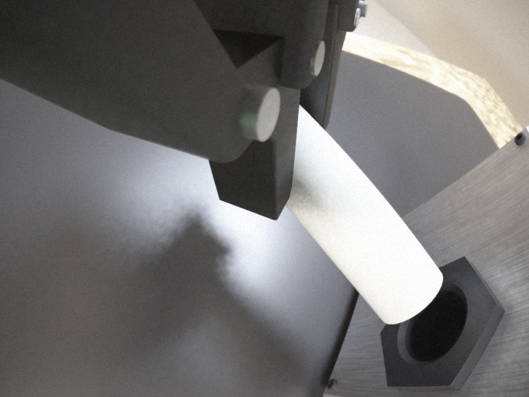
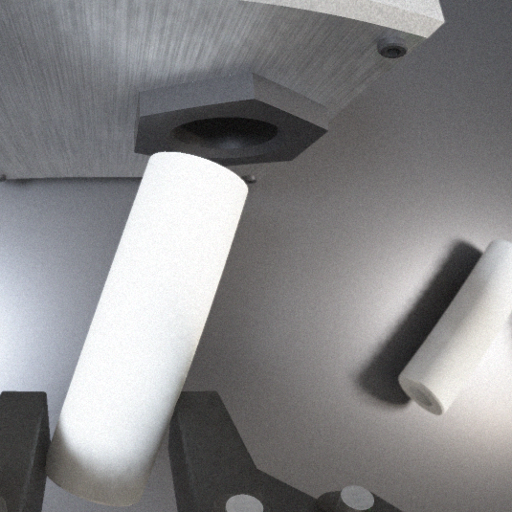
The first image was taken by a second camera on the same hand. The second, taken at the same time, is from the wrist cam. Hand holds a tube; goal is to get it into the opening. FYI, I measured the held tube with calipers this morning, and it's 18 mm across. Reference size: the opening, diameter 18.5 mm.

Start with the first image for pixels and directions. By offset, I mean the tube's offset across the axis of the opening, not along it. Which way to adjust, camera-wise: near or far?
Near.
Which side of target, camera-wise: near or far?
Far.
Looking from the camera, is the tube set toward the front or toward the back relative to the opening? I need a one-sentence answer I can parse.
It is set toward the back.
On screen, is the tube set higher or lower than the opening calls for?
higher
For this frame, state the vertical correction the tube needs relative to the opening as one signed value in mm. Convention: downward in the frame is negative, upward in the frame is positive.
-3 mm
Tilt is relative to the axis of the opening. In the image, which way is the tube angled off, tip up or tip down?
Tip down
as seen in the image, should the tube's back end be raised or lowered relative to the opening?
it should be lowered.
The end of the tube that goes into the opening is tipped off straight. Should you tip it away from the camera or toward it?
away
